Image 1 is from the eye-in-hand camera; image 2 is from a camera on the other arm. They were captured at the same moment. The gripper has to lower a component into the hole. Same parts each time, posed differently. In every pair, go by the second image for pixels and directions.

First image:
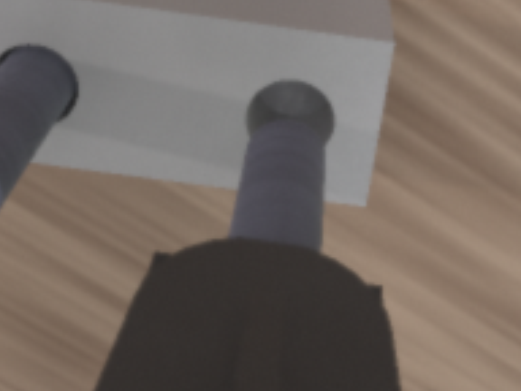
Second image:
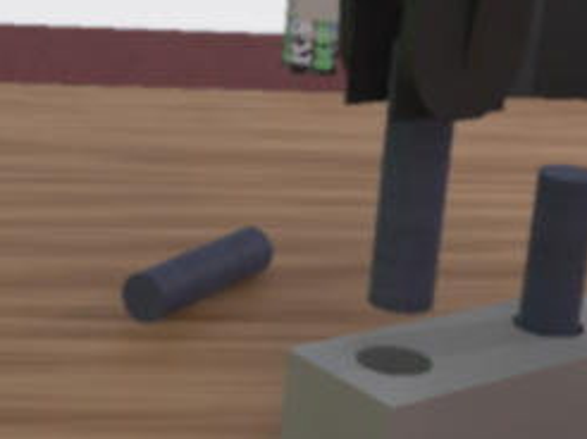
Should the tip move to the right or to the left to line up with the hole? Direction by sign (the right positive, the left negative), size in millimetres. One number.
0.0

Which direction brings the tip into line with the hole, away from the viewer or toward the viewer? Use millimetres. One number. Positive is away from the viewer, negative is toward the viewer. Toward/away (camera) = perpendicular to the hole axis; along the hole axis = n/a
0.0
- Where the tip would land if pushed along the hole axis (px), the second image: (394, 360)
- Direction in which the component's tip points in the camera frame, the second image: [-0.06, 0.94, 0.32]
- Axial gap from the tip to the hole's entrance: 9.7 mm

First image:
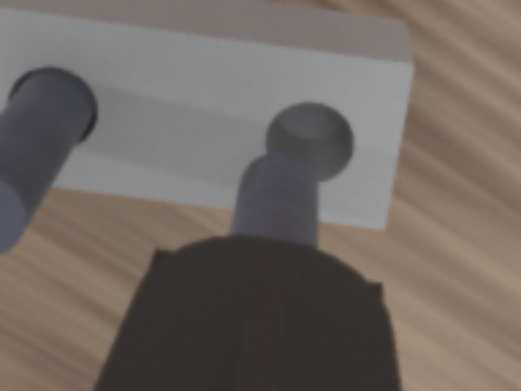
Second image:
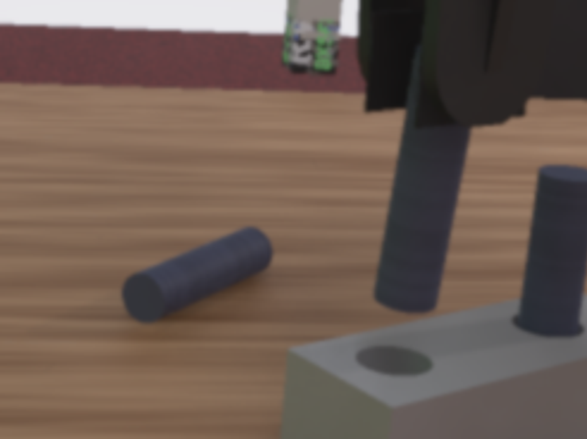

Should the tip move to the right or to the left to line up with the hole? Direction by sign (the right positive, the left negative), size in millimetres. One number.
-0.6

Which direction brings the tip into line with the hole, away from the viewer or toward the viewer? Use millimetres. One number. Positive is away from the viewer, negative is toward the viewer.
-4.1
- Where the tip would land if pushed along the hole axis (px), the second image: (399, 351)
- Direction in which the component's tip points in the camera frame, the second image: [-0.11, 0.91, 0.40]
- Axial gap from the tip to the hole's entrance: 8.9 mm

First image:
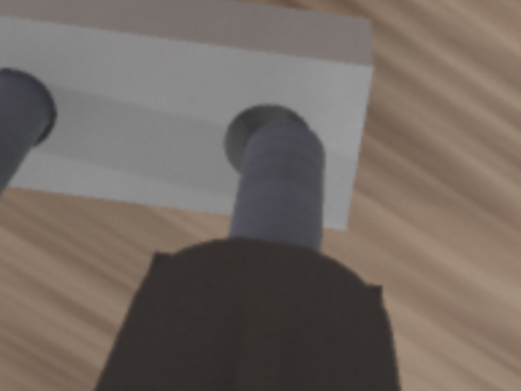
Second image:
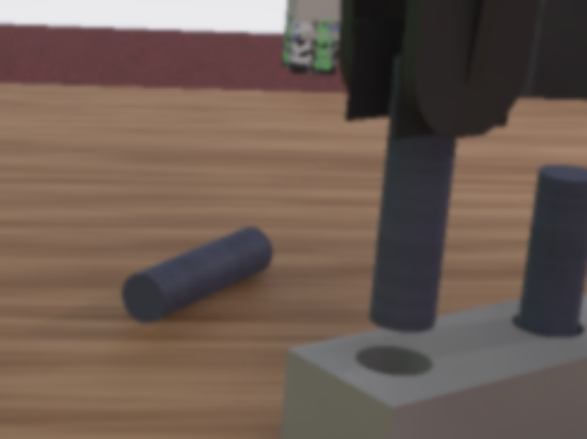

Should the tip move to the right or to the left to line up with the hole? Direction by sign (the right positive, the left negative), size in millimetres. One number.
-0.5

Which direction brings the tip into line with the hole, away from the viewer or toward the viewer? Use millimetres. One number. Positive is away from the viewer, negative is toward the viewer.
+3.9
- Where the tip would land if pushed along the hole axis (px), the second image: (396, 370)
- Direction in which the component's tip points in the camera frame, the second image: [-0.06, 0.94, 0.33]
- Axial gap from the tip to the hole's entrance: 8.3 mm
